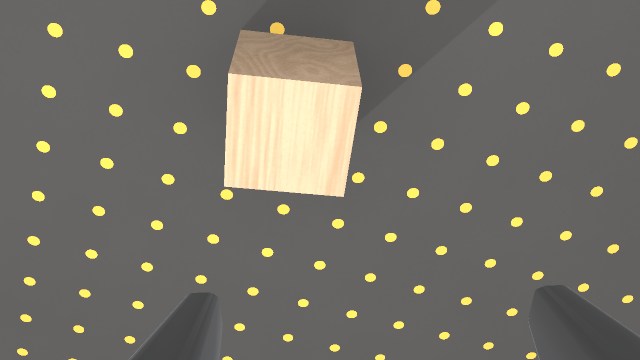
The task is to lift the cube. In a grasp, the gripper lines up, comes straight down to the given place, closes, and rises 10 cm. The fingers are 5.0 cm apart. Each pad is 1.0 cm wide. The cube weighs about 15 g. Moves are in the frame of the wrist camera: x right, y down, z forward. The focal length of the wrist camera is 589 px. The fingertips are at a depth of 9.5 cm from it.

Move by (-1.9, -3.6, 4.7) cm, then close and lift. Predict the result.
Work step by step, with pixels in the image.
Open fingertips: (175, 117) and (382, 114)
Their height above the table: 2.0 cm
Way in: clear.
The fingers overlap it by 0.9 cm from their tips.
Width at the pads: 3.0 cm
Once gripped, the pads press on it about 5° from head-on.
Weight: about 15 g
Center of mass: (291, 111), 0.2 cm horizontally from the middle of where it's gripped
The pads can hold that.
Answer: It's held firmly, and lifts cleanly.
